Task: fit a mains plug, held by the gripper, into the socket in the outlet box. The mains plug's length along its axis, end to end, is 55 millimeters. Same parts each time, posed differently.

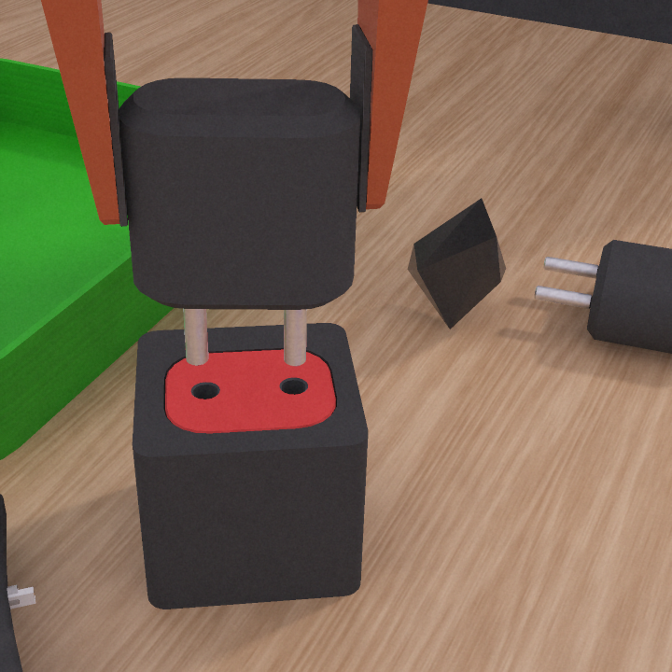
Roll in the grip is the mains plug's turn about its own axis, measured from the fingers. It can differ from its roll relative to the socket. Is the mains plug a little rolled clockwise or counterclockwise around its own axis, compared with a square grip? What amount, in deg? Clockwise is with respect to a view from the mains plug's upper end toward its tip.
8° clockwise

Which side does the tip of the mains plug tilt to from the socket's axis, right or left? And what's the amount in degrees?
0°

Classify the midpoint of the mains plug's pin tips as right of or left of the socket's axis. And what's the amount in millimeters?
1 mm left

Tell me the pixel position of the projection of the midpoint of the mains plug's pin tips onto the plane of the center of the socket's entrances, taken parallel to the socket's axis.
(248, 432)

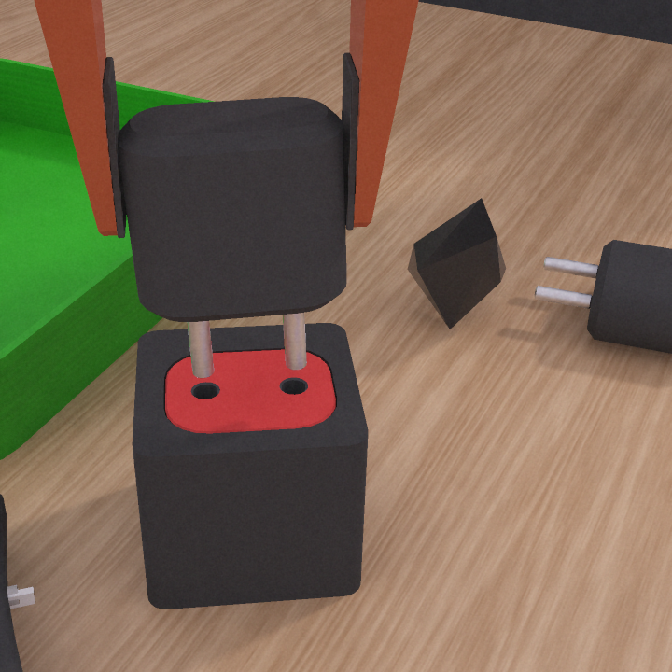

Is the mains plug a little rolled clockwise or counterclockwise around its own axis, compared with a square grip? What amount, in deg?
0°

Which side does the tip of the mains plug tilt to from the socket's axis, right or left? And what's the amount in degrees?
3° right

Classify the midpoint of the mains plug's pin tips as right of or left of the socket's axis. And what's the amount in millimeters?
0 mm

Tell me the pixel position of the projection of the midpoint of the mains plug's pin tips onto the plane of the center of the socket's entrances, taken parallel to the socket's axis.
(251, 409)
